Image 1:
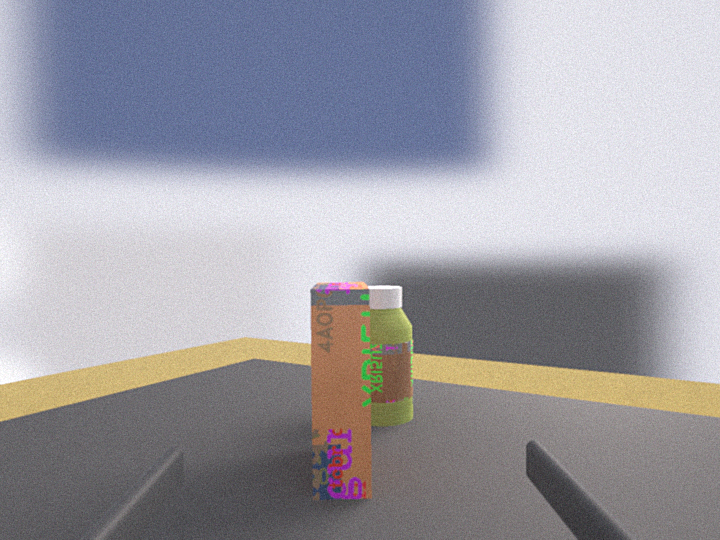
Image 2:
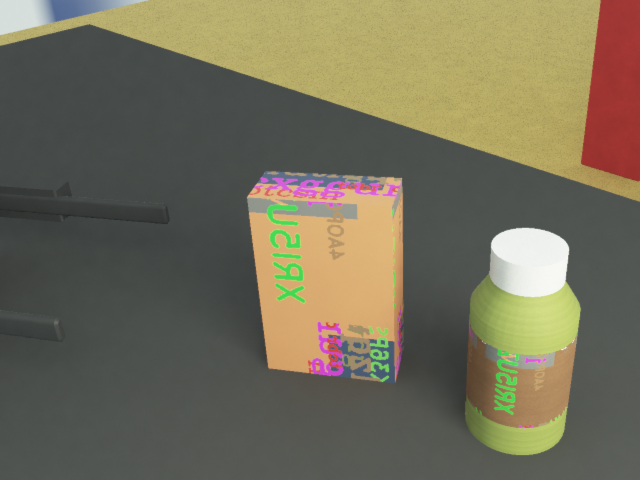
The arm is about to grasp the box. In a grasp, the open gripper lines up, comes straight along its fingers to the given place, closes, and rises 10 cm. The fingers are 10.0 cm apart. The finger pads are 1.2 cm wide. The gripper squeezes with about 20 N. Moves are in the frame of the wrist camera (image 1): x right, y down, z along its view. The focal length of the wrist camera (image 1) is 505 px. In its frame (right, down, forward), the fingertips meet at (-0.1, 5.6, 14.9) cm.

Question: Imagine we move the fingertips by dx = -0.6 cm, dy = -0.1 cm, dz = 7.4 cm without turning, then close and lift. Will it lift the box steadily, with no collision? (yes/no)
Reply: no

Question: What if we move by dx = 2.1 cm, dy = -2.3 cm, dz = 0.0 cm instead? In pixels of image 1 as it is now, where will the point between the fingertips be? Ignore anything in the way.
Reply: (427, 381)

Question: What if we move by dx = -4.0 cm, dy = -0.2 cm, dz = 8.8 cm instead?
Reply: (272, 386)

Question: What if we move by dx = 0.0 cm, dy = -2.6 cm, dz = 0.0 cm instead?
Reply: (355, 372)

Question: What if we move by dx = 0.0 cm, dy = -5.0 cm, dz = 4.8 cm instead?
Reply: (356, 286)
